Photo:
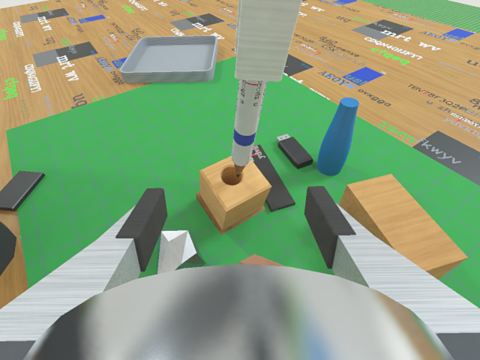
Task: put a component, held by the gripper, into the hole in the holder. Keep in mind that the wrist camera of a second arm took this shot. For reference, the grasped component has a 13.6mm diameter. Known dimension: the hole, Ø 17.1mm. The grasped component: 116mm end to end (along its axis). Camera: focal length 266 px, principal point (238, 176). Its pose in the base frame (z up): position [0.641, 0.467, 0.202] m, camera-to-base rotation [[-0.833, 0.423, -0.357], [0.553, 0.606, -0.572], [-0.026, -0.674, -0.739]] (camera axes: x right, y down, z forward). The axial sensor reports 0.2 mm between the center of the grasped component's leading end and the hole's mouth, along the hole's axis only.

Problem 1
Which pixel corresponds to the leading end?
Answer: (238, 176)
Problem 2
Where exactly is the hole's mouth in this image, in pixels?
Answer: (231, 175)
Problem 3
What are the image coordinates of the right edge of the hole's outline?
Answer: (242, 177)
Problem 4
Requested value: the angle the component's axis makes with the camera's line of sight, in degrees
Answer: 31 degrees
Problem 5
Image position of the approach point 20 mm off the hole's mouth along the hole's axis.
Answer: (234, 161)
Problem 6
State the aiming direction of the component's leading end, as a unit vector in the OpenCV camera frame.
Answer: [-0.08, 0.51, 0.86]
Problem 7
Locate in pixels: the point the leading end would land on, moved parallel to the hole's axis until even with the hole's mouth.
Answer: (237, 176)
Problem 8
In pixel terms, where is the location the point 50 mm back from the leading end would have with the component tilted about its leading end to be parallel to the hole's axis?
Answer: (247, 136)
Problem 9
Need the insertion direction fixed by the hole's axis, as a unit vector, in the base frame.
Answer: [0.00, -0.25, -0.97]
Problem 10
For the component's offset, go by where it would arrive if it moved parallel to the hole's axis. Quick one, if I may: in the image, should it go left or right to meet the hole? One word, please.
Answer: left
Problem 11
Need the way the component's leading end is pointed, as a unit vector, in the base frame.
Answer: [-0.02, -0.23, -0.97]
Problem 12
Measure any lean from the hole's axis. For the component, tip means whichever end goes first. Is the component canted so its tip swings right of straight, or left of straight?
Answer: Right
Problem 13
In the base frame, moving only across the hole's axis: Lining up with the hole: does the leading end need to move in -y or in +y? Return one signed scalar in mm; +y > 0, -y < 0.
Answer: -3.5
